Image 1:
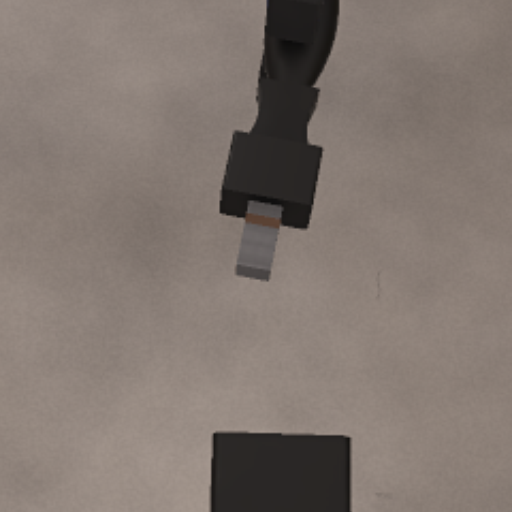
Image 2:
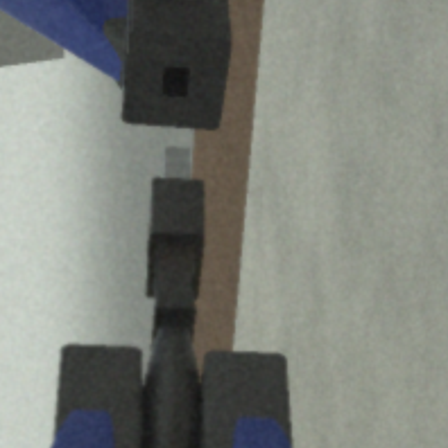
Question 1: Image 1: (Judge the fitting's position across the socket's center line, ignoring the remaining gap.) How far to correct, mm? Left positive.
-3.9 mm

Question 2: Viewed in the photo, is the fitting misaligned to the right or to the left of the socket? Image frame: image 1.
Left

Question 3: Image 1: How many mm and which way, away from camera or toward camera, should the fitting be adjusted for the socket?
0.6 mm away from the camera.

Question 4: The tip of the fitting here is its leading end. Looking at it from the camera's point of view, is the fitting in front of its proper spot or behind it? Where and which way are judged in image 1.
front

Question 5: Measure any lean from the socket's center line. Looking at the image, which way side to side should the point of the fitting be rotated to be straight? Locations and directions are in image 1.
Right

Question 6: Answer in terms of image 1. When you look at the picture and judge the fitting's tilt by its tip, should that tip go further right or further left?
The tip should go further right.

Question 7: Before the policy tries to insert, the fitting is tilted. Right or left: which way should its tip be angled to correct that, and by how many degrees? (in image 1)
Right, 9 degrees
